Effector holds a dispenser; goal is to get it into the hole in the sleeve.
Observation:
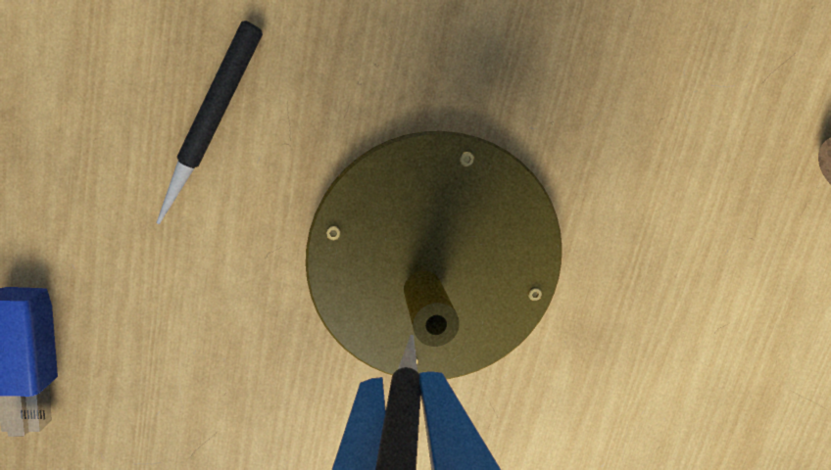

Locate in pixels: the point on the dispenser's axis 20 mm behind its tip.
x=407, y=375
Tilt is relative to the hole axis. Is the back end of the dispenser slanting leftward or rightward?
It slants leftward.
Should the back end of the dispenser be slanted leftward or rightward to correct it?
It should be slanted rightward.
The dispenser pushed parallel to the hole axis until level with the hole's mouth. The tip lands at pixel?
x=408, y=324
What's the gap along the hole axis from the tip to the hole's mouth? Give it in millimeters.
8.1 mm
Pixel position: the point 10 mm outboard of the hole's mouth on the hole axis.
x=442, y=340
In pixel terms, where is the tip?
x=411, y=336
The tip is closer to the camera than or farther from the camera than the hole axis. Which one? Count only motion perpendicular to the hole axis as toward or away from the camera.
Closer
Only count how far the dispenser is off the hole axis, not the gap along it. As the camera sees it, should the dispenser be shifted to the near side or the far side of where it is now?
the far side
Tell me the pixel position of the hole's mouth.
x=436, y=325
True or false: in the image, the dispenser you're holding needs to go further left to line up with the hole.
False
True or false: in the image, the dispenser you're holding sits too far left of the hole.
True
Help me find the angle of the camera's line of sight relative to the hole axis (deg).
25
